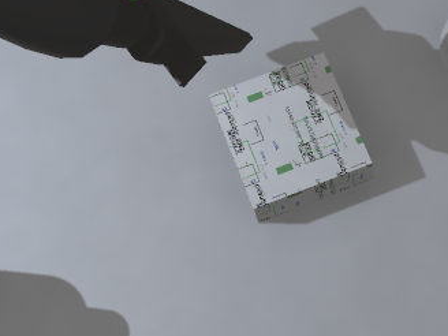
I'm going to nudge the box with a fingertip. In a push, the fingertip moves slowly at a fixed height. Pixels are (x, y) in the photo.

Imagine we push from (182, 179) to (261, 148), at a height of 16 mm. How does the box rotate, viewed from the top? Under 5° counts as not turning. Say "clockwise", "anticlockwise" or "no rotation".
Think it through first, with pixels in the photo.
In the photo, it goes mostly right.
The center of mass is at (291, 136).
The push's line passes through the center of mass.
Pushing right, through the center of mass, slides it with almost no turn.
Answer: no rotation
